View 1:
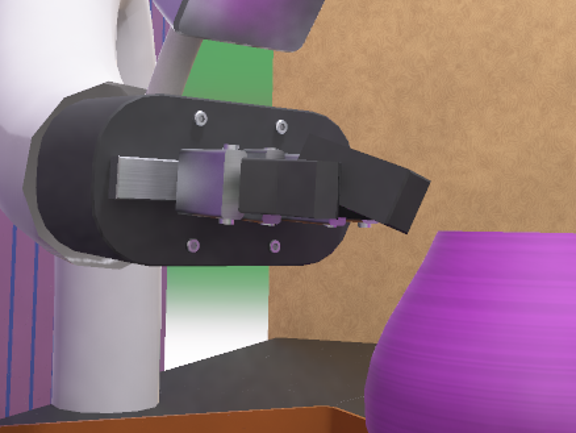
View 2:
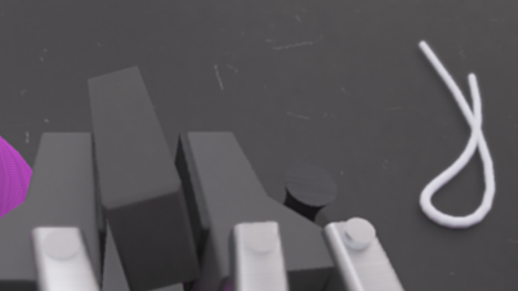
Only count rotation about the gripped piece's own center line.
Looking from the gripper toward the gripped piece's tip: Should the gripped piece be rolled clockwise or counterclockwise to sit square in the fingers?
clockwise
